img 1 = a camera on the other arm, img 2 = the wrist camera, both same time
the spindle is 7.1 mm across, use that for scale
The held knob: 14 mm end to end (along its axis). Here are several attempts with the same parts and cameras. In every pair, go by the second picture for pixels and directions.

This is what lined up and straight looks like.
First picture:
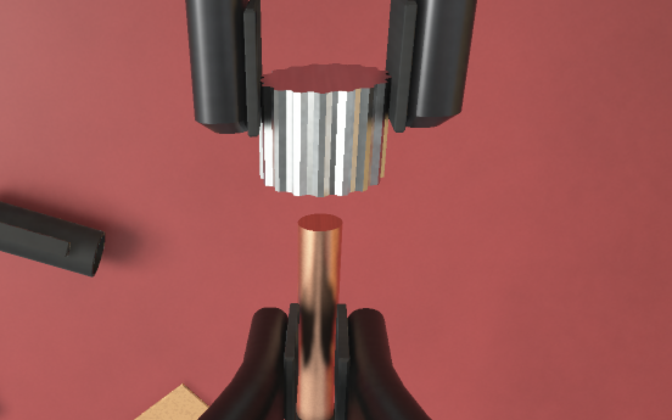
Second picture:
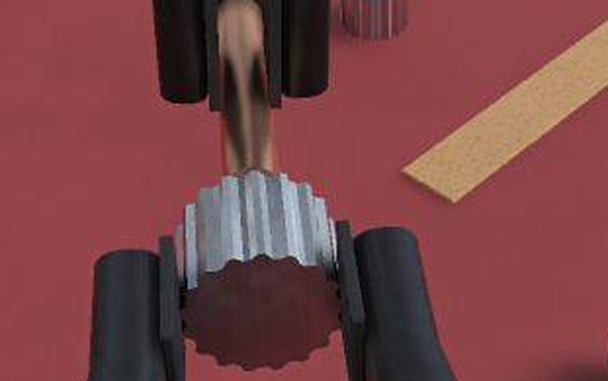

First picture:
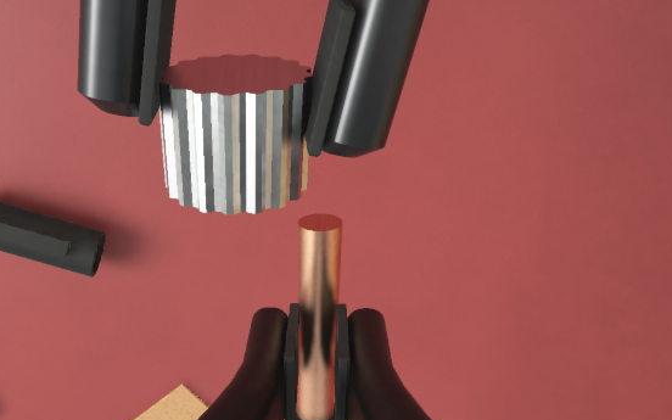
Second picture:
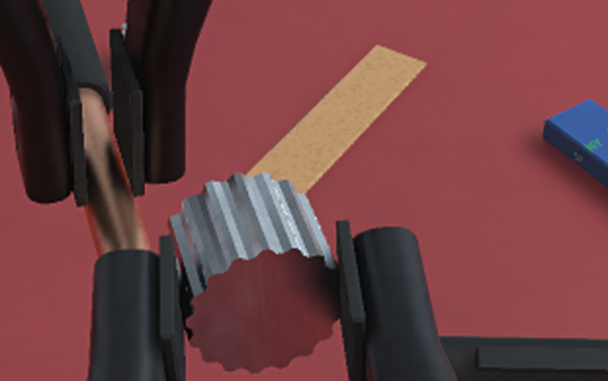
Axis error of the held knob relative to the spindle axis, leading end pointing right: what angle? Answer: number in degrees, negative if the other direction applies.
2

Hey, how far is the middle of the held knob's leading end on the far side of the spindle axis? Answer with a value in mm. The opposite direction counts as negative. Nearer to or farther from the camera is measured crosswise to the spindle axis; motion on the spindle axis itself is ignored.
-12.7
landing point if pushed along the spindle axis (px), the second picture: [214, 173]

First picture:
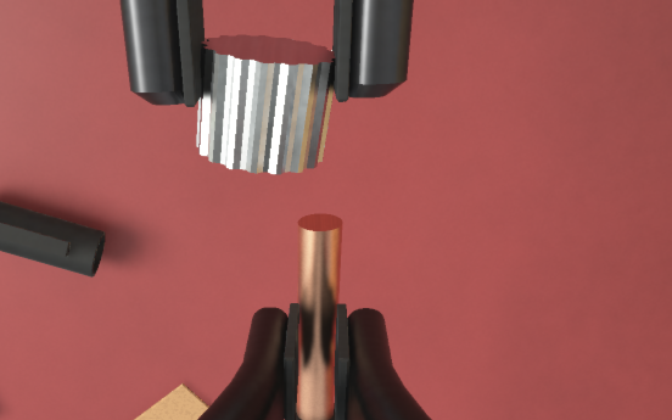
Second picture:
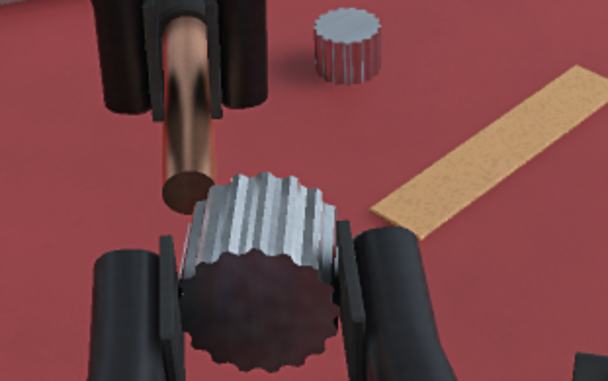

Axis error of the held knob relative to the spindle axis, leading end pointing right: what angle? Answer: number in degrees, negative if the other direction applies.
8

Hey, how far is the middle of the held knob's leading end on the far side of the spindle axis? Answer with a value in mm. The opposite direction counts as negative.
-2.5
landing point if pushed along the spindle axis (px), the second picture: [260, 173]
